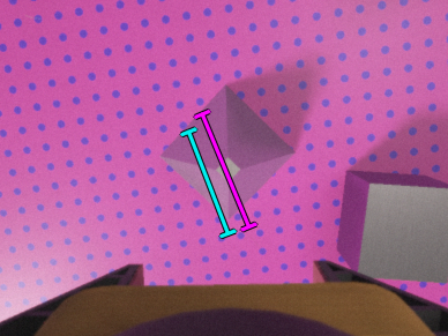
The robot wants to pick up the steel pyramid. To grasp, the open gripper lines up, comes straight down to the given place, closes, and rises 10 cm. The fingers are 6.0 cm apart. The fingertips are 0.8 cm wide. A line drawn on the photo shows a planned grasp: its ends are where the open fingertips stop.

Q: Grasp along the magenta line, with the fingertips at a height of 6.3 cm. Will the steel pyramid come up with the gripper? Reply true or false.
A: false
